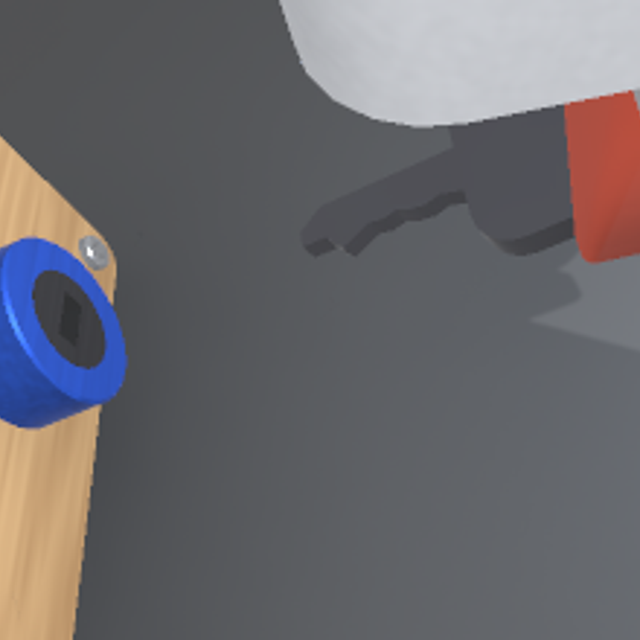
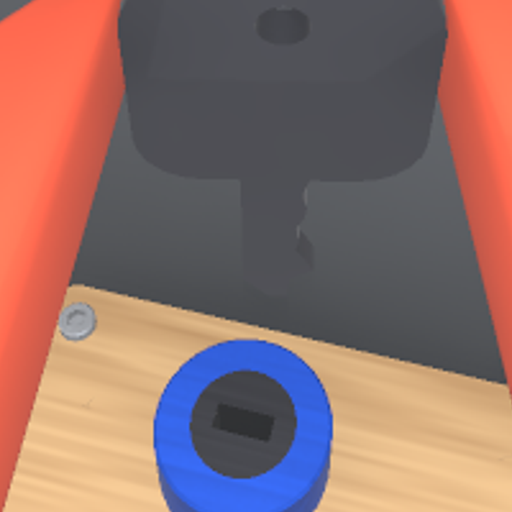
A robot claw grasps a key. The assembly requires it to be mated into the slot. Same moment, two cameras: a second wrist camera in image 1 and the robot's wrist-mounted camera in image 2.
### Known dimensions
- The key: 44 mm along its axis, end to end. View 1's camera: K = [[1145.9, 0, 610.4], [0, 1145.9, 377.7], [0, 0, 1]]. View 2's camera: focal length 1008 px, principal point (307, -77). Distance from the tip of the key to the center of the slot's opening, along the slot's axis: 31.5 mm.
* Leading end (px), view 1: (307, 245)
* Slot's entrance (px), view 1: (70, 319)
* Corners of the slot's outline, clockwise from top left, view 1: (65, 291), (81, 306), (75, 348), (58, 333)
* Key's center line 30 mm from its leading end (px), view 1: (547, 139)
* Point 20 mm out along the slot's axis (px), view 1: (218, 257)
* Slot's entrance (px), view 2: (243, 422)
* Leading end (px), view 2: (277, 282)
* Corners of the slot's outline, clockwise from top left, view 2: (218, 403), (275, 417), (268, 442), (211, 427)
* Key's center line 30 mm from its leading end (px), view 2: (281, 86)
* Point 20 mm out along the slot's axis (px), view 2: (240, 335)
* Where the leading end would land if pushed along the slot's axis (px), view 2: (276, 429)
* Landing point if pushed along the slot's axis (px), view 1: (67, 344)
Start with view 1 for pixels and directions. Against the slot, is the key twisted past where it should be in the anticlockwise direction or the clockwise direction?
anticlockwise
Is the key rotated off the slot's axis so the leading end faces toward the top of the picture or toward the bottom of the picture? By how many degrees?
Down, 1°
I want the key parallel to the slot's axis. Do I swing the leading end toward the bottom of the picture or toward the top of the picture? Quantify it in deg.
Up, 1°
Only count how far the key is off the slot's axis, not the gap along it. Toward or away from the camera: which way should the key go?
Away from the camera
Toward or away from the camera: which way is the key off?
Toward the camera
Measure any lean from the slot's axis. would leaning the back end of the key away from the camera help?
yes
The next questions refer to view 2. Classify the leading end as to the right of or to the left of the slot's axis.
Right
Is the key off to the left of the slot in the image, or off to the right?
It's off to the right.
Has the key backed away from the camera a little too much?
No
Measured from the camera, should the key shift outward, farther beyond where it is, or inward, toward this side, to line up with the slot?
Outward
